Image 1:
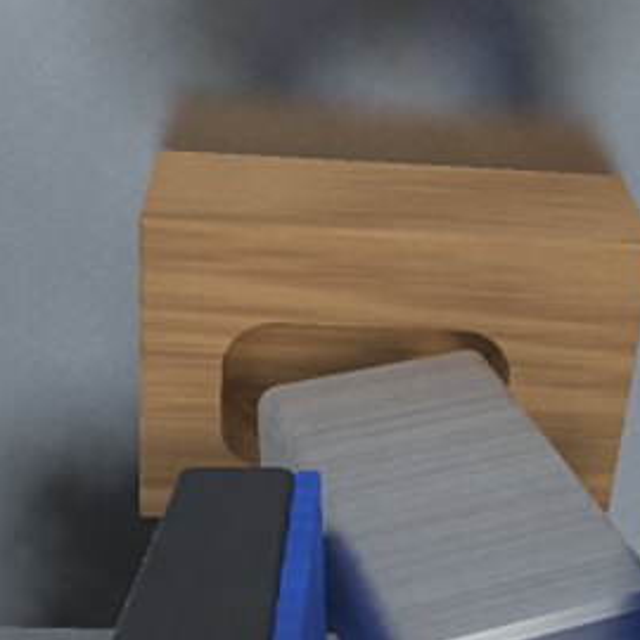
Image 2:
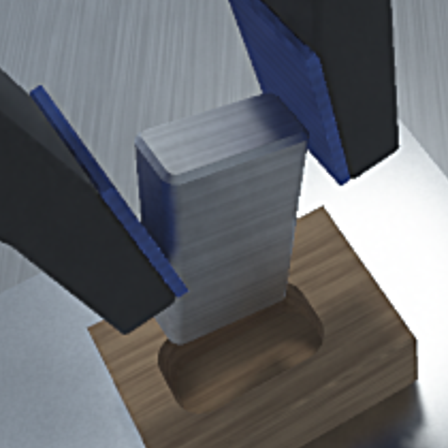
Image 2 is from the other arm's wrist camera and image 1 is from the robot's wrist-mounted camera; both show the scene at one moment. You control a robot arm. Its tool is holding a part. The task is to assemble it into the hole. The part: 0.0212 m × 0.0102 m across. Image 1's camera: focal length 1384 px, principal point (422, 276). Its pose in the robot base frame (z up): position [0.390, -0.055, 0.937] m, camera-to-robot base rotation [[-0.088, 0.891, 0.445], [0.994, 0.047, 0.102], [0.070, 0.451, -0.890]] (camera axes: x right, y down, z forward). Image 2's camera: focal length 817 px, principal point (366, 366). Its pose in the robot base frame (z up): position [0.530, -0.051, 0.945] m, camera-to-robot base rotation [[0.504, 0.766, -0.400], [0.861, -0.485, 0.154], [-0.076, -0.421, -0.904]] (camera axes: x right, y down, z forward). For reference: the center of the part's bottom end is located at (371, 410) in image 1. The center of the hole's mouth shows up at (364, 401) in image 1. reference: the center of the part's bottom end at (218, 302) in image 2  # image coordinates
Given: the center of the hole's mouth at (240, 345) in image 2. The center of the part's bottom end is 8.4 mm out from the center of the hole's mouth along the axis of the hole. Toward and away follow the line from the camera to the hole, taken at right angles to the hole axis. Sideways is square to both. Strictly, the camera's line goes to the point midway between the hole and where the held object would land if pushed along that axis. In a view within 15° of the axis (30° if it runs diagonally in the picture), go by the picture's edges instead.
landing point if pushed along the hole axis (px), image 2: (230, 326)

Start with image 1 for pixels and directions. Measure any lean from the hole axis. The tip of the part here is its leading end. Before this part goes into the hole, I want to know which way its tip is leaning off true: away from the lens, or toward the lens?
Toward the lens

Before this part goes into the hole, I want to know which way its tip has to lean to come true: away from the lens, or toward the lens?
Away from the lens
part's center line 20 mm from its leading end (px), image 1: (452, 544)
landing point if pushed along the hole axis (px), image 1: (368, 363)
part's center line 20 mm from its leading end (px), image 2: (221, 217)
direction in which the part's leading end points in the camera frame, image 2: [-0.17, 0.54, 0.82]
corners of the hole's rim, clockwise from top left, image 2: (147, 347), (289, 271), (335, 343), (188, 424)
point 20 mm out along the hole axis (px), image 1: (372, 527)

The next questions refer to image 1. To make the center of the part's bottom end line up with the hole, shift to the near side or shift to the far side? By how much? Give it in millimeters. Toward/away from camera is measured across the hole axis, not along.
4 mm to the far side
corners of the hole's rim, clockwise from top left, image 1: (222, 320), (515, 332), (496, 477), (218, 468)
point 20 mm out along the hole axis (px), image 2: (211, 285)

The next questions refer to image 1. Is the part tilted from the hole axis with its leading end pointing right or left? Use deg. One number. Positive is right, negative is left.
-16

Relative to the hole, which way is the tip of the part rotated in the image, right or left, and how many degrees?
Left, 16 degrees

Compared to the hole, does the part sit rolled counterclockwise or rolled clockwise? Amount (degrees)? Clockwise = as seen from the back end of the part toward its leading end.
5 degrees counterclockwise

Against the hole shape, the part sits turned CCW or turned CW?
CCW
